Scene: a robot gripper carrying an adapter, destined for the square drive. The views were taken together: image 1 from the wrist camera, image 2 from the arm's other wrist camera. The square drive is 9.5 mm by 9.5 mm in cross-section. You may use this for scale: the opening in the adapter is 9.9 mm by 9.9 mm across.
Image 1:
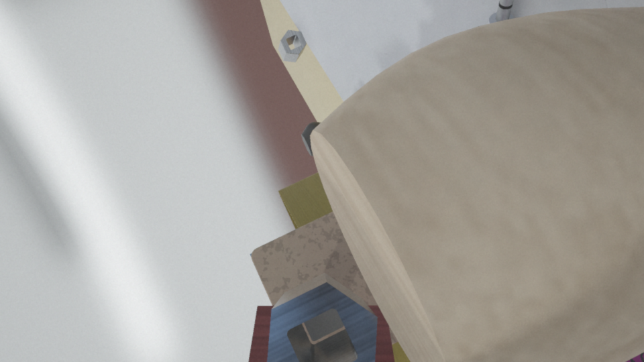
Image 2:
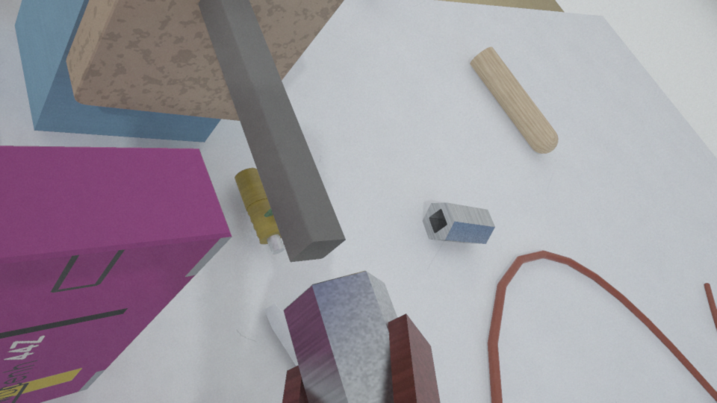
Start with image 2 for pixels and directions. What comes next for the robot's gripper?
Swing the adapter's tail end 3 deg right and 6 deg to the far side, pivoting on its leading end. Then push it straight on.
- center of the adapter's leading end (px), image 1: (321, 317)
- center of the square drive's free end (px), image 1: (321, 317)
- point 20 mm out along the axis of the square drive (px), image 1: (321, 319)
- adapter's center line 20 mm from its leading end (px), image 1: (321, 331)
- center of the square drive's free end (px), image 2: (318, 250)
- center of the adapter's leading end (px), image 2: (334, 295)
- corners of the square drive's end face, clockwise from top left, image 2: (288, 262), (312, 241), (347, 238), (322, 258)
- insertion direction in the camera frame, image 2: [-0.37, -0.86, 0.36]
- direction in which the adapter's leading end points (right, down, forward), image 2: [-0.32, -0.83, 0.46]
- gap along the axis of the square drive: 10.3 mm
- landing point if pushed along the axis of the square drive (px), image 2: (318, 250)
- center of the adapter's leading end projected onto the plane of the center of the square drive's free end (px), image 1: (321, 316)

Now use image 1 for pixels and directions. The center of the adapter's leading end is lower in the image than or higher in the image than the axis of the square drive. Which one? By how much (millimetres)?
0.1 mm higher

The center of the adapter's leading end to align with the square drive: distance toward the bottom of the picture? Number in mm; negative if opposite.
0.1
